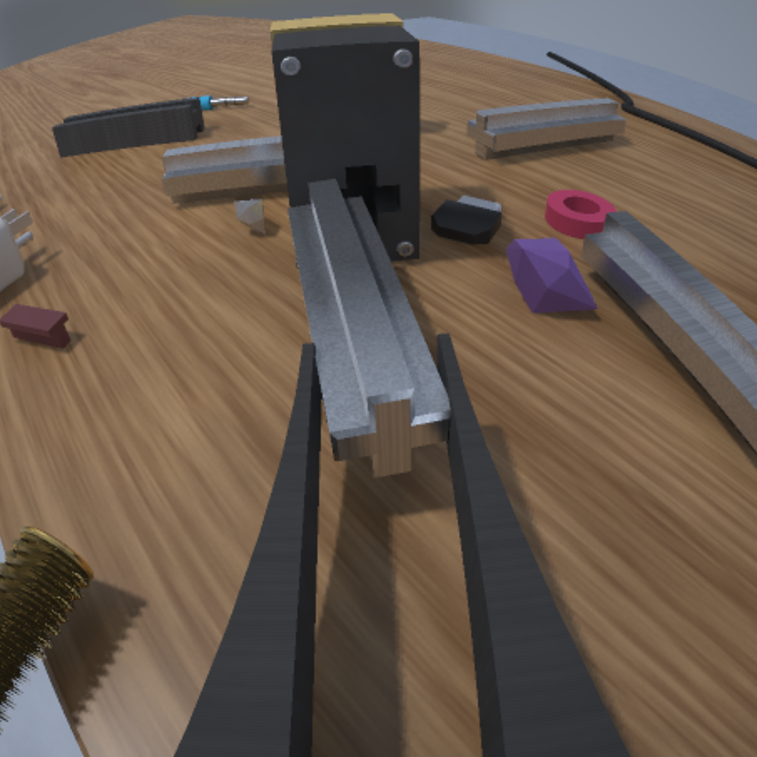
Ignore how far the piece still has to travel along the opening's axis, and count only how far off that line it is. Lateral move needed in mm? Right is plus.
13 mm
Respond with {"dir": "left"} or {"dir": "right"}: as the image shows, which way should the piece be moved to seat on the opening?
{"dir": "right"}
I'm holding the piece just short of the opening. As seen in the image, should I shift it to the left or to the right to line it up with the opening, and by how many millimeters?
To the right, 13 mm
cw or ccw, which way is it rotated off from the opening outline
ccw
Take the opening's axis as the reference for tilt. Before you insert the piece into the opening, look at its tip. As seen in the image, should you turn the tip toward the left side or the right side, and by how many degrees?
The right side, 5 degrees
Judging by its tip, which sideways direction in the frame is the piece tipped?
Left
